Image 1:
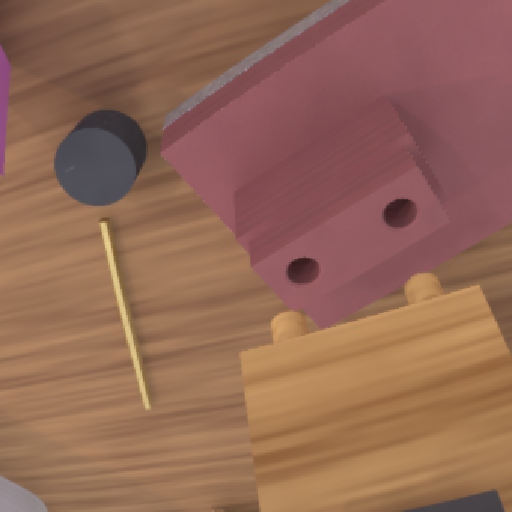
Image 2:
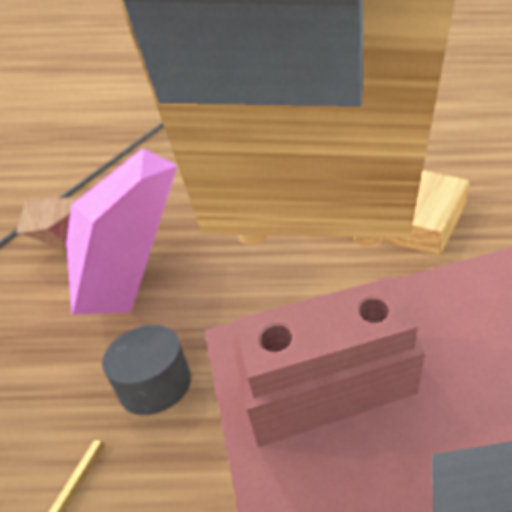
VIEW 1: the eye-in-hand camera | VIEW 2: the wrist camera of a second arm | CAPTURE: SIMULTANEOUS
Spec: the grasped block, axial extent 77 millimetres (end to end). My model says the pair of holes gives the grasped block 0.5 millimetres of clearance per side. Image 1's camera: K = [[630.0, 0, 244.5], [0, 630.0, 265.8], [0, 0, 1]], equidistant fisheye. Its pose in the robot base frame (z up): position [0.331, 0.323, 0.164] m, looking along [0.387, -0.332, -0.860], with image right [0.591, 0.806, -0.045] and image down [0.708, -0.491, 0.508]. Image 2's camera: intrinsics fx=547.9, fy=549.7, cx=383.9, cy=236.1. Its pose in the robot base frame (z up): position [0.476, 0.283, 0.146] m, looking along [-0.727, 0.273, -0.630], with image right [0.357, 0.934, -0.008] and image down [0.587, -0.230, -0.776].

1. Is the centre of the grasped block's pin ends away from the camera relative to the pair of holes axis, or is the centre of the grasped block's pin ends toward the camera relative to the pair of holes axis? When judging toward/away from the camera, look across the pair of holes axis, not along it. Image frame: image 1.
toward
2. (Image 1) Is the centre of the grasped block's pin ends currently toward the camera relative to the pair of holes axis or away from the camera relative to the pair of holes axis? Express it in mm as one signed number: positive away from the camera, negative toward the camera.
-5.6
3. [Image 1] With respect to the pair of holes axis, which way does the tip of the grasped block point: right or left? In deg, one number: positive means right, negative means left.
-1
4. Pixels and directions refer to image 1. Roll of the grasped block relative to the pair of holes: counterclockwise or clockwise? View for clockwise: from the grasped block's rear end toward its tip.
clockwise
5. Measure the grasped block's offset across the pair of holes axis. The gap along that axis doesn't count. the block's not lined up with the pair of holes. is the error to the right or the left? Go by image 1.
to the left
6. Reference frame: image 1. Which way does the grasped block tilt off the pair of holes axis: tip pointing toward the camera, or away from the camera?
toward
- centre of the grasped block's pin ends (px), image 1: (354, 301)
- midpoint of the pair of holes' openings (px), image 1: (351, 244)
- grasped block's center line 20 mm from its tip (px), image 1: (381, 398)
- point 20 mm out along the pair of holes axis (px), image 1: (370, 307)
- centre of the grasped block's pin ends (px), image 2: (311, 235)
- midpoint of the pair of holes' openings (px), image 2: (326, 323)
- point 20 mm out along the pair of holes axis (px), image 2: (323, 267)
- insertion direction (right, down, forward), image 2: [-0.04, 0.69, 0.73]
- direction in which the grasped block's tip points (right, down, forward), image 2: [-0.07, 0.57, 0.82]
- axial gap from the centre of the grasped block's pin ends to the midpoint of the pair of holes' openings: 23.6 mm
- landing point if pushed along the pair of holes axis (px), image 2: (316, 303)
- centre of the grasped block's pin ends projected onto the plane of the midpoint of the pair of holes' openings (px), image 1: (333, 225)
